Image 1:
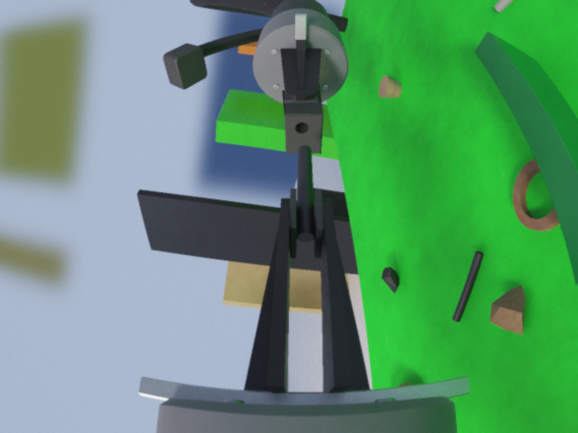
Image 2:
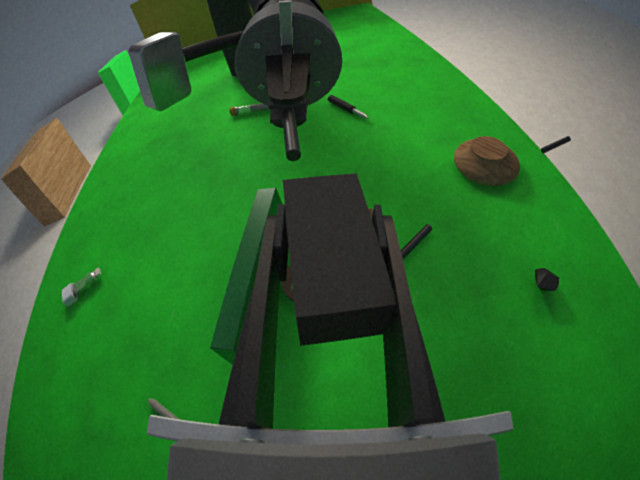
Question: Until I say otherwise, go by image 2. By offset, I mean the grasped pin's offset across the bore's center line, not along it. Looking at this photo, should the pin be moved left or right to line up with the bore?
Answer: It should be moved right.
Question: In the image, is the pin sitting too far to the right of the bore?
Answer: No
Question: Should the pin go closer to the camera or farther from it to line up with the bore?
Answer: Closer
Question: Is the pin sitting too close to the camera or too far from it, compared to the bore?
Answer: Too far
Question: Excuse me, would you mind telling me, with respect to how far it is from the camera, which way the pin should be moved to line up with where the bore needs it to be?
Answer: Nearer the camera
